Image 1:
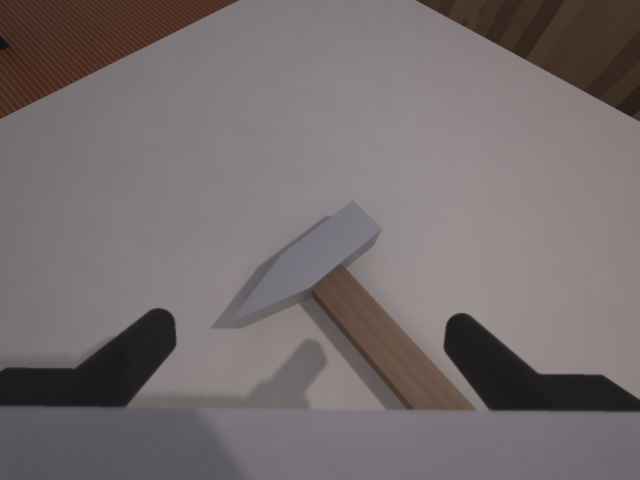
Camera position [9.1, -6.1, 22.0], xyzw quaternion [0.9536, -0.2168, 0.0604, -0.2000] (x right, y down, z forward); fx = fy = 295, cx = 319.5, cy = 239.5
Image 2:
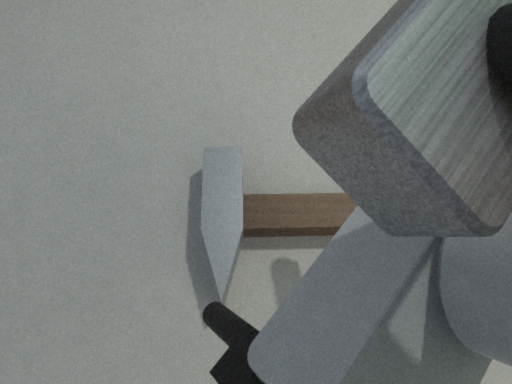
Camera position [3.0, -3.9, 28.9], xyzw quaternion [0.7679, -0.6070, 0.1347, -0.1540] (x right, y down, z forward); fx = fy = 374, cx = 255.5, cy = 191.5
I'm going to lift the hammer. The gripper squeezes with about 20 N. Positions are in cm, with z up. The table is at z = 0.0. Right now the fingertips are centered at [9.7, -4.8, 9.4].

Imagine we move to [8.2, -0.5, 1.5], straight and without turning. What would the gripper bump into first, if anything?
The hammer
